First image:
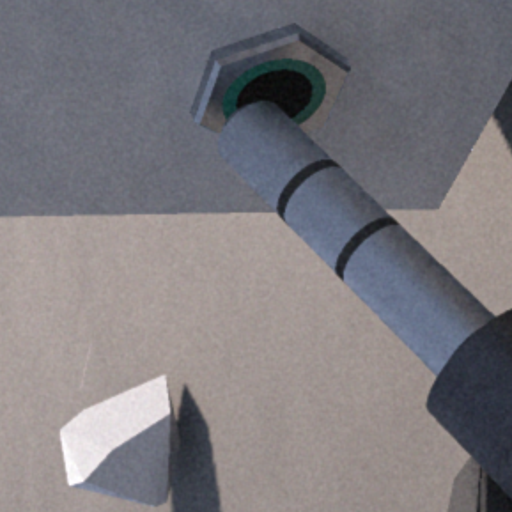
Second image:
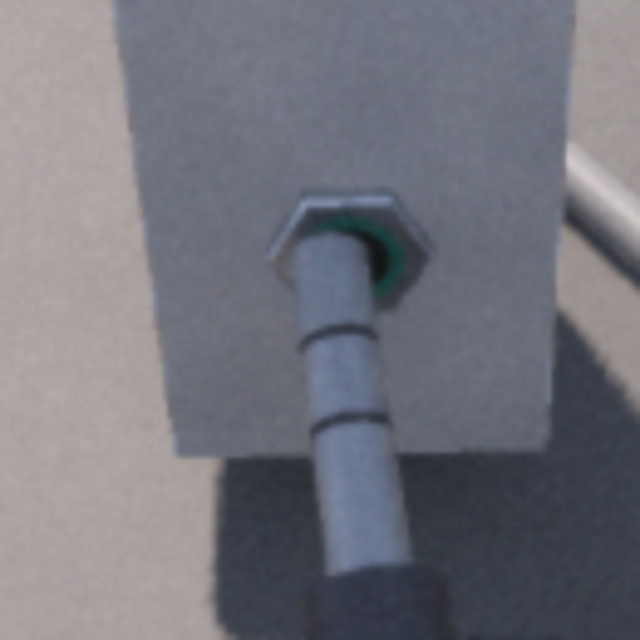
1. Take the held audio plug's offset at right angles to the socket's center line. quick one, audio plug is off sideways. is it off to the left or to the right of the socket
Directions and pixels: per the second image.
to the left

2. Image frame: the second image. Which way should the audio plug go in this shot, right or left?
It should go right.

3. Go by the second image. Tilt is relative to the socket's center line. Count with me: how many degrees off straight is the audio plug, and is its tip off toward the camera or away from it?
19.6 degrees, toward the camera.

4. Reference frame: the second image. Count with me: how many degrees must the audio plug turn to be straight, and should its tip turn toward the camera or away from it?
19.6 degrees, away from the camera.

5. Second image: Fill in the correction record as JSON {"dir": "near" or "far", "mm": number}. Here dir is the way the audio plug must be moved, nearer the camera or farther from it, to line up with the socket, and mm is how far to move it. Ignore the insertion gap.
{"dir": "far", "mm": 2.6}

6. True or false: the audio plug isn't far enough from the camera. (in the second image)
True

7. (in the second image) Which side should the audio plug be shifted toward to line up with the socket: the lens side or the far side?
the far side

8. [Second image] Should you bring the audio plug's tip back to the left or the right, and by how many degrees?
The right, 7.1°

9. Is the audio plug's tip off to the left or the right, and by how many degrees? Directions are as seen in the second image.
The left, 7.1°
